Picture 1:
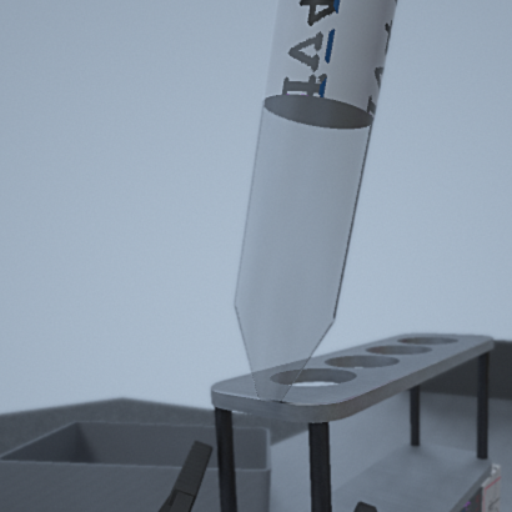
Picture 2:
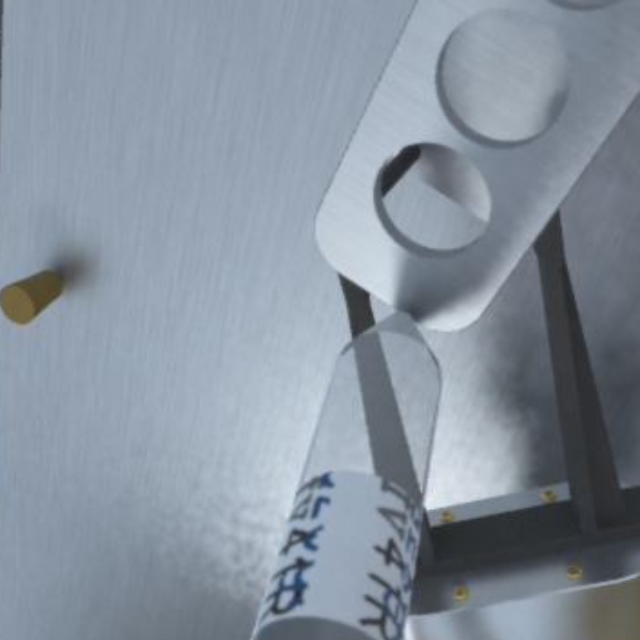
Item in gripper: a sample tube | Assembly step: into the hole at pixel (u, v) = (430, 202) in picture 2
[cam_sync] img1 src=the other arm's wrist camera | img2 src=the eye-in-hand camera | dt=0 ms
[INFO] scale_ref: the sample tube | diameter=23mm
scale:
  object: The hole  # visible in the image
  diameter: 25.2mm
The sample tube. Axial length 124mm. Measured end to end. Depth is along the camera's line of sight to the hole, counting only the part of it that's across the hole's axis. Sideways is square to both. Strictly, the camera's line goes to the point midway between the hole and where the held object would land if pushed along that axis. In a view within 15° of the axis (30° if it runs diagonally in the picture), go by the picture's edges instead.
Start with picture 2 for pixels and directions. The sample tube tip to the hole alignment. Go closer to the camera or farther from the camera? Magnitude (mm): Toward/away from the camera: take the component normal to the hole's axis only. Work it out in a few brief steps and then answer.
Picture 2: leading end at (400, 321), hole at (430, 202)
Picture 1: leading end at (269, 398), hole at (313, 376)
Let g be the gap along the axis, d the offset away from picture 2's camera, and s the offset to the right in picture 2
s ≈ 10.2 mm
In picture 2 it looks 24.2 mm out along the axis: 0.49 g + 0.87 d - 0.05 s = 24.2
In picture 1 it looks -4.8 mm out along the axis: 0.98 g - 0.15 d - 0.13 s = -4.8
Solving: g = 0.7 mm, d = 28.0 mm
Answer: closer, 28.0 mm
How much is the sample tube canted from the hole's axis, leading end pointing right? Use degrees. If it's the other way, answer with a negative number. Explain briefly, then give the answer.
Leading end at (400, 321)
50 mm back along its center line: (366, 471)
If it were straight, that would be at (309, 452)
The difference has a component of 57.3 px right
At about 5.33 px/mm, that's 57.3 / 5.33 = 10.8 mm
Its back end leans asin(10.8 / 50) = 12° that way, so its leading end points left
Answer: -12
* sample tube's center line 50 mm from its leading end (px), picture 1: (307, 175)
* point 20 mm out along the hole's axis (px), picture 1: (310, 307)
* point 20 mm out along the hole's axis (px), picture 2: (396, 244)
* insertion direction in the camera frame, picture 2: [0.42, -0.58, 0.70]
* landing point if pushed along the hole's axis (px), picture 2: (401, 320)
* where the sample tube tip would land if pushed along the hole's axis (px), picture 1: (269, 401)
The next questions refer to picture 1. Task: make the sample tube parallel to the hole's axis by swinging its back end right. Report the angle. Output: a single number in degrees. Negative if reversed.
-12
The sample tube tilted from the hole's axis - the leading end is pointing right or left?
left
